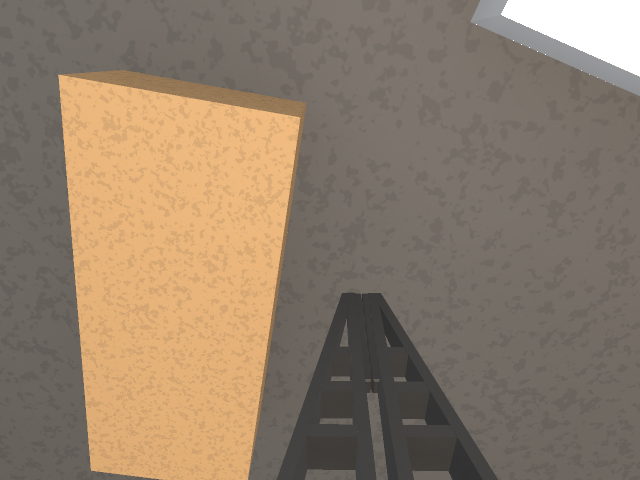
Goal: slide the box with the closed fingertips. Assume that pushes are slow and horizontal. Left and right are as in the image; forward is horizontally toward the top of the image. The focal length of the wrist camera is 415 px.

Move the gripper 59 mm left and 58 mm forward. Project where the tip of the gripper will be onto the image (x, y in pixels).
(113, 79)

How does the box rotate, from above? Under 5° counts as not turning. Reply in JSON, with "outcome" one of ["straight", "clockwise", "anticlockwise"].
{"outcome": "anticlockwise"}
